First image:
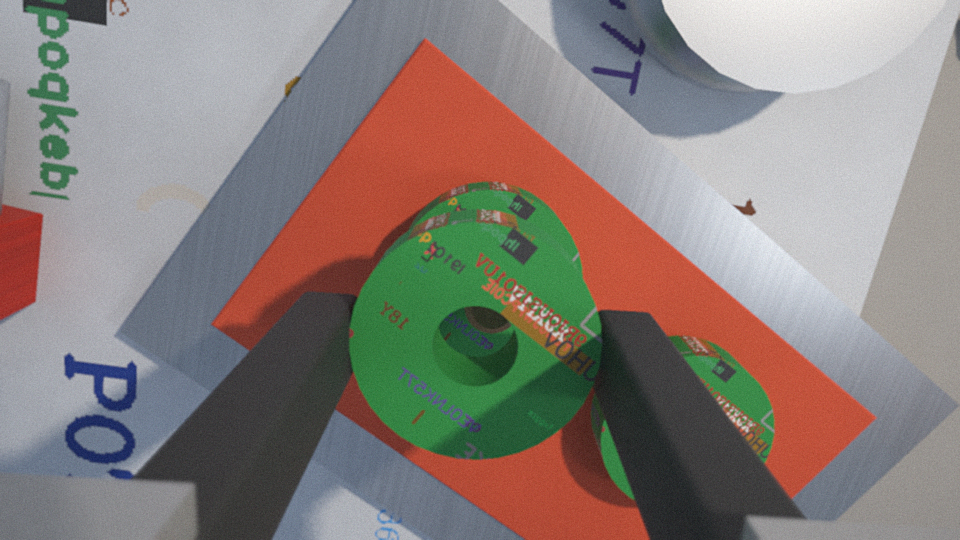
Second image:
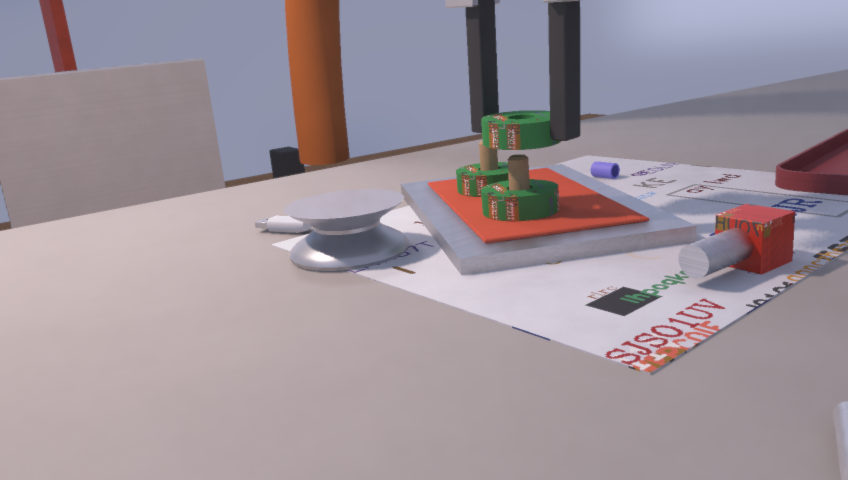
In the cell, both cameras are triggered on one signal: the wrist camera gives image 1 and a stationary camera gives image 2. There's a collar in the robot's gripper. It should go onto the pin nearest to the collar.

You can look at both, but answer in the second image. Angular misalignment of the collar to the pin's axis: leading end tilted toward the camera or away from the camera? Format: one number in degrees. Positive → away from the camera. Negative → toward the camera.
2.1
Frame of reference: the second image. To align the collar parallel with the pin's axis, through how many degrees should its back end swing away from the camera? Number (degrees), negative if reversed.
2.1
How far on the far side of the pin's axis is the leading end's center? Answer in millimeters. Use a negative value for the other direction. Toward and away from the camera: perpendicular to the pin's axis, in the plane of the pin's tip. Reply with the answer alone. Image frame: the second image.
-2.8
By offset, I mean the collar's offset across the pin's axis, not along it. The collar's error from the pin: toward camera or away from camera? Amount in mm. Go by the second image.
Toward camera, 2.8 mm.
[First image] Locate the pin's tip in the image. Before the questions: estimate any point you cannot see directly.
(492, 309)
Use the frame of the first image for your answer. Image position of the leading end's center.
(476, 320)
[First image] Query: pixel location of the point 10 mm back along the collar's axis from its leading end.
(475, 336)
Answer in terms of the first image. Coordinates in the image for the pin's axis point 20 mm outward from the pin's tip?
(497, 341)
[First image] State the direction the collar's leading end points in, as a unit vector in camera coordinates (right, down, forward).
[0.01, -0.25, 0.97]
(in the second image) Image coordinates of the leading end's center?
(521, 141)
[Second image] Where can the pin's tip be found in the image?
(517, 155)
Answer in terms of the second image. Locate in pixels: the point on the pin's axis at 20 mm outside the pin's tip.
(516, 124)
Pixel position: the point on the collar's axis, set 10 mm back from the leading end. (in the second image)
(521, 126)
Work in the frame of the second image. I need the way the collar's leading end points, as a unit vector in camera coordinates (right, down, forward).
[0.07, 0.95, 0.32]
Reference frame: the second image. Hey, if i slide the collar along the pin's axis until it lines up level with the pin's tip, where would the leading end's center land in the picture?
(522, 156)
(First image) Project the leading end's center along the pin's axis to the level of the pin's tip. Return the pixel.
(475, 307)
